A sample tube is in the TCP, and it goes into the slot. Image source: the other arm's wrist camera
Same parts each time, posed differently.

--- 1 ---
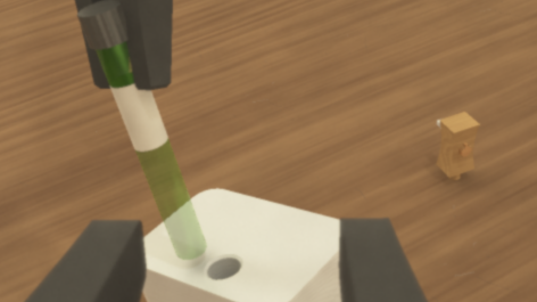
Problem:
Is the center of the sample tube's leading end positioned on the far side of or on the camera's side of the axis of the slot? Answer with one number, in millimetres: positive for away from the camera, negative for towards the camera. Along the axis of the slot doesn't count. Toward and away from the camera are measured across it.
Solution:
9.4
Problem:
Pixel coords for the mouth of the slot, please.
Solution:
(223, 266)
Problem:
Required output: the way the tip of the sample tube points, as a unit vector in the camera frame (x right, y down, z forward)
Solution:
[0.24, 0.80, 0.54]

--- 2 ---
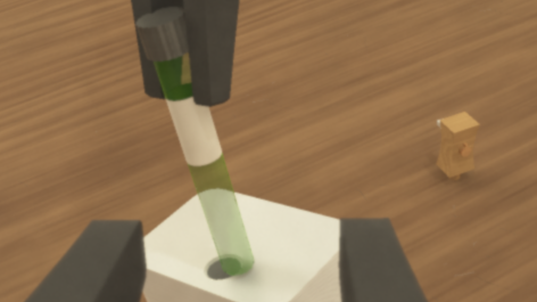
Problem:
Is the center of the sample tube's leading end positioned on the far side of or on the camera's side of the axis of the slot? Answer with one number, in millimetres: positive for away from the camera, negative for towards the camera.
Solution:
-5.5
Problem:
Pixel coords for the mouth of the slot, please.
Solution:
(223, 266)
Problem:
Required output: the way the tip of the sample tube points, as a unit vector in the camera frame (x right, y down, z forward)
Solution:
[0.22, 0.79, 0.57]

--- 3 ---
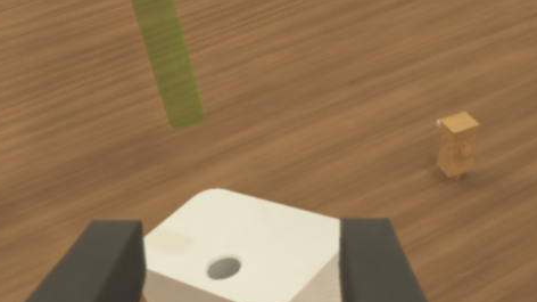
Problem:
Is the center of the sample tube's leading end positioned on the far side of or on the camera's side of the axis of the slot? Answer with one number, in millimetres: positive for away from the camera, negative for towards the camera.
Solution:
-2.2
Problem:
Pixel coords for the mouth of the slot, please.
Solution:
(223, 266)
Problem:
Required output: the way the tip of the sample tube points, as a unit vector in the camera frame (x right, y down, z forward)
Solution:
[0.19, 0.79, 0.59]
